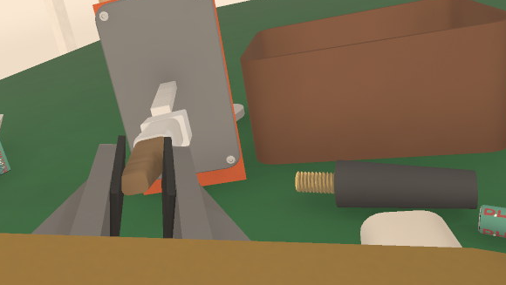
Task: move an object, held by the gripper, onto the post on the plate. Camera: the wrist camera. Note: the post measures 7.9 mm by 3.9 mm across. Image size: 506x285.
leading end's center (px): (169, 127)
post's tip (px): (160, 111)
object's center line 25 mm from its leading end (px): (159, 142)
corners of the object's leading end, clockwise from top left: (146, 117), (185, 108), (192, 136), (153, 145)
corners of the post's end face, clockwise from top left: (150, 108), (169, 105), (171, 114), (152, 117)
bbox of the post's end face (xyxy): [150, 105, 171, 117]
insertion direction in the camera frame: [0.12, -0.35, 0.93]
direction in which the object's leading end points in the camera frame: [0.16, -0.19, 0.97]
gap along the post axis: 26.2 mm
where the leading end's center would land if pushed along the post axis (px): (174, 105)

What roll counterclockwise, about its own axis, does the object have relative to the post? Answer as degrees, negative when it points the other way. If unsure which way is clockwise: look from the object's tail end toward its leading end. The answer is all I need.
2

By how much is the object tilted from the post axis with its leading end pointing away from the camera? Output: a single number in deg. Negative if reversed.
9

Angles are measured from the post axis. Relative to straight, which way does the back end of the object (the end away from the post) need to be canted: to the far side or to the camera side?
Far side

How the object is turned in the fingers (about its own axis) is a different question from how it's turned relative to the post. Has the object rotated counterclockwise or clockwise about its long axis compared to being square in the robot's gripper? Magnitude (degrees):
17° counterclockwise

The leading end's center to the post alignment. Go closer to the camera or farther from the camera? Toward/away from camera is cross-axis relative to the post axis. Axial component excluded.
farther

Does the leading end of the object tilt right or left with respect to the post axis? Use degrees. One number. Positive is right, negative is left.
5

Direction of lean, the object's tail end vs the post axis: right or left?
left

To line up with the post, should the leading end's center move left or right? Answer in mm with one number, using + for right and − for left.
-4.8
